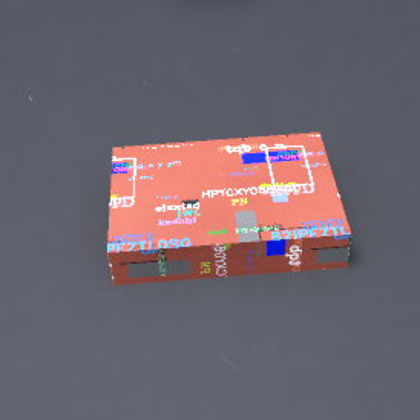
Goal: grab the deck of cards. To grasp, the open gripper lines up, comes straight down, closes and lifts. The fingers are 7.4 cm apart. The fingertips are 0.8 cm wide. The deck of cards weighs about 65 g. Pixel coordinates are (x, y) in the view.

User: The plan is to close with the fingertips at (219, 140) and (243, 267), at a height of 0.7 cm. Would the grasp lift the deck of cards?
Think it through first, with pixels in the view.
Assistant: Way in: clear.
The fingers overlap it by 0.9 cm from their tips.
Width at the pads: 5.8 cm
Once gripped, the pads press on it head-on.
Weight: about 65 g
Center of mass: (223, 204), 0.4 cm horizontally from the middle of where it's gripped
The pads can hold that.
Answer: Yes.
